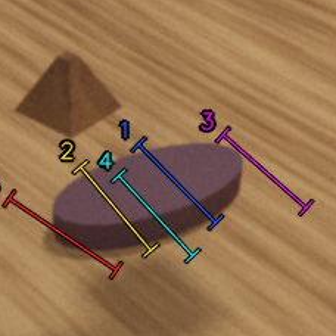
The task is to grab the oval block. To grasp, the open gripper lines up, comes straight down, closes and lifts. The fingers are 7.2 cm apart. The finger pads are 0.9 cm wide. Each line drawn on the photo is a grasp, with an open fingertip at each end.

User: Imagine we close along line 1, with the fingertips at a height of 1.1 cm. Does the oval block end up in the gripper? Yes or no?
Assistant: Yes
